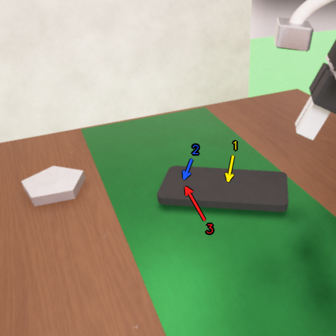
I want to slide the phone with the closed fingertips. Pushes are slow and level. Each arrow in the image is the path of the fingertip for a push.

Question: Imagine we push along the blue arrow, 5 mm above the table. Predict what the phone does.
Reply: It slides, and turns counterclockwise by about 20° (seen from above).

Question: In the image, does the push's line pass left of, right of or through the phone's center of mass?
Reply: Left of it
